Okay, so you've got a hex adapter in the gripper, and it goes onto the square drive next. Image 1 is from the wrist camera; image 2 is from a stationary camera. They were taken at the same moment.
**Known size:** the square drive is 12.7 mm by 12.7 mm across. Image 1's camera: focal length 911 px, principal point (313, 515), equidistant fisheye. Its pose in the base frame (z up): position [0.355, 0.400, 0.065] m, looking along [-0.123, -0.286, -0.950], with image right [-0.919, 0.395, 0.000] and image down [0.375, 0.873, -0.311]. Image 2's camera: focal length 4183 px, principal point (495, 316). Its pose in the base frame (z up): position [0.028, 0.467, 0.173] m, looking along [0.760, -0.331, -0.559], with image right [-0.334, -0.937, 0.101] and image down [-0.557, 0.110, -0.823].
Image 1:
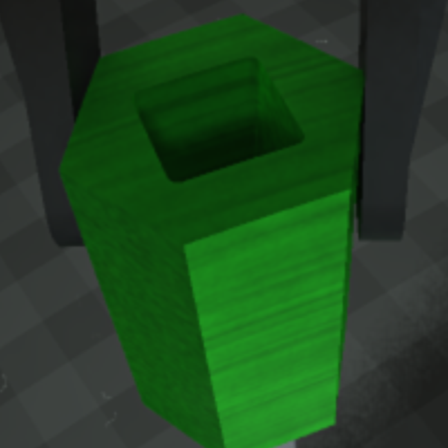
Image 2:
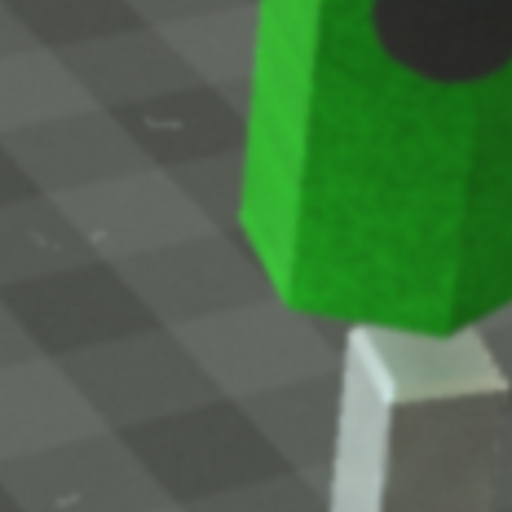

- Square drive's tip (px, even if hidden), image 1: (242, 377)
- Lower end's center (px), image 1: (245, 365)
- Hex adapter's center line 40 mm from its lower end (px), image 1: (223, 181)
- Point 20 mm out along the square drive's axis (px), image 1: (231, 310)
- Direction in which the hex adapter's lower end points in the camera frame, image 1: [-0.01, 0.32, 0.95]
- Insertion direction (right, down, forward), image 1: [0.00, 0.31, 0.95]
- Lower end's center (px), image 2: (394, 252)
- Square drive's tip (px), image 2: (428, 350)
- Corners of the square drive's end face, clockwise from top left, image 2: (360, 326), (462, 314), (497, 374), (394, 387)
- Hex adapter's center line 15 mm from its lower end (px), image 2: (410, 122)
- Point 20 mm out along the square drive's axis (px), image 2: (448, 180)
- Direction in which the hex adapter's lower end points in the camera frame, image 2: [-0.11, 0.82, 0.56]
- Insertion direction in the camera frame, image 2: [-0.10, 0.82, 0.56]
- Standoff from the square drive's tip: 1.20 cm
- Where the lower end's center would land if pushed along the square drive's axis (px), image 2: (384, 354)
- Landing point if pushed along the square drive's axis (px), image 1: (251, 402)
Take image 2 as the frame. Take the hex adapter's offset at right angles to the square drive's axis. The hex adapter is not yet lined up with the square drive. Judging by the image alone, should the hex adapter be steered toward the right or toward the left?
Toward the right
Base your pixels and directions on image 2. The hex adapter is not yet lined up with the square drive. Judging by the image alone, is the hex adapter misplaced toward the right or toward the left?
Toward the left
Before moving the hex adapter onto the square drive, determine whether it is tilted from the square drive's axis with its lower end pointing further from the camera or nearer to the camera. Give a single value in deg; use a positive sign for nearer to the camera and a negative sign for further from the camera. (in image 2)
0
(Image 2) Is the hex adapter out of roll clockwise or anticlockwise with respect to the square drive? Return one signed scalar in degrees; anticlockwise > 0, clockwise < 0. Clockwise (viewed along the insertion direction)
0
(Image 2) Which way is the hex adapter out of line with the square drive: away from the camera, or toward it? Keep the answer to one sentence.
It is out of line toward the camera.
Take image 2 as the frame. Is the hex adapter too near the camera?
Yes
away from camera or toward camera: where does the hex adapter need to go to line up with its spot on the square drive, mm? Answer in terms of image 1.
away from camera, 4.5 mm
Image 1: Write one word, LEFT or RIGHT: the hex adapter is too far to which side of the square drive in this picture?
RIGHT
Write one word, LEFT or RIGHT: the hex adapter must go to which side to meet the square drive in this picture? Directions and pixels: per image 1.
LEFT
